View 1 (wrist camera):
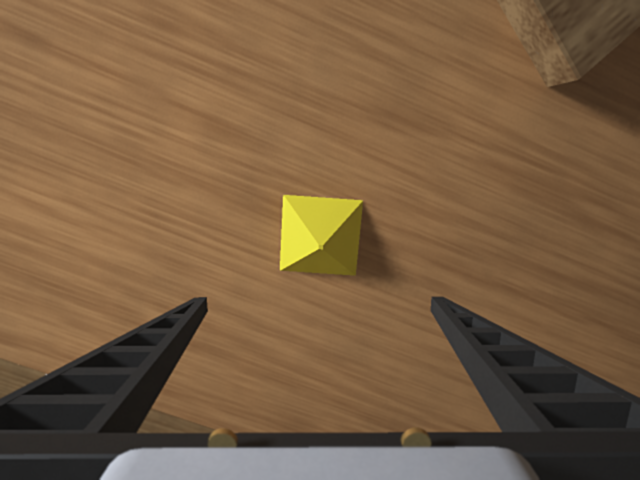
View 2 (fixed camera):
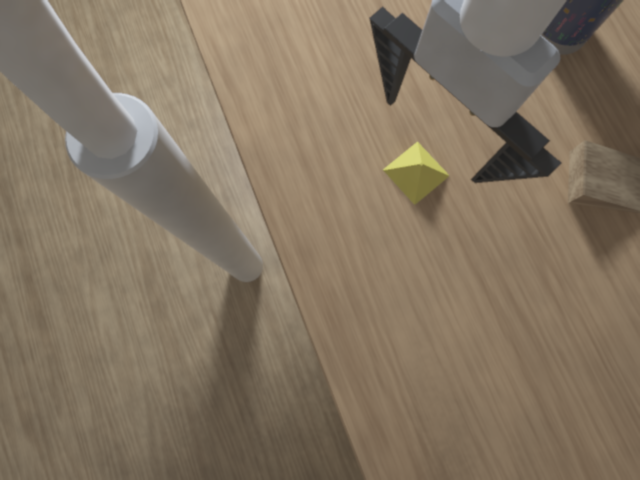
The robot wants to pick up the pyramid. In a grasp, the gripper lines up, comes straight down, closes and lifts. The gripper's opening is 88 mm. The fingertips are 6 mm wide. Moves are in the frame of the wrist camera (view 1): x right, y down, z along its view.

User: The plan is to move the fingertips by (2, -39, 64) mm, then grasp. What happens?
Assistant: The fingers miss it, and close on air.

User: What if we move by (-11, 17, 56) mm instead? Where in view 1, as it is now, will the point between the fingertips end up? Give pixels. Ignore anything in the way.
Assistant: (298, 317)

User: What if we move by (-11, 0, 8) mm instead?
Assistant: (292, 300)
